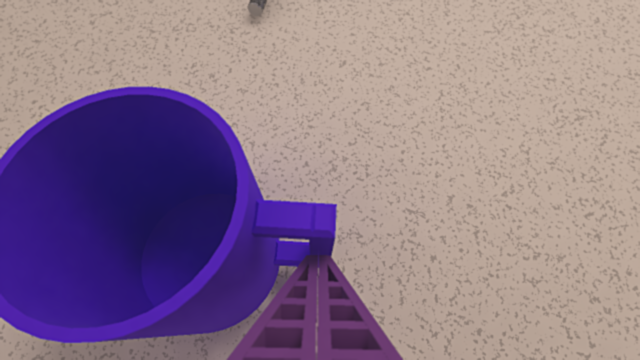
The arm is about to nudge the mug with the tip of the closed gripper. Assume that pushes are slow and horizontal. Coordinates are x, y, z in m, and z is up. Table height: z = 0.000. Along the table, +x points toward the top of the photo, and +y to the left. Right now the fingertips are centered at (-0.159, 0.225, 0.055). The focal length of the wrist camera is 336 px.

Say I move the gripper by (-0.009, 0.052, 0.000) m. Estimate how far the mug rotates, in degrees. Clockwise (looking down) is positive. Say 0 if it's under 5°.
29

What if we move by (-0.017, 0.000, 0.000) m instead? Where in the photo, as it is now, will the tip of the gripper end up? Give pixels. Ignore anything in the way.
(317, 318)

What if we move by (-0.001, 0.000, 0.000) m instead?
(318, 277)

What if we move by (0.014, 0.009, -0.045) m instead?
(301, 258)

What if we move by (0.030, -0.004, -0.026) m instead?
(325, 220)
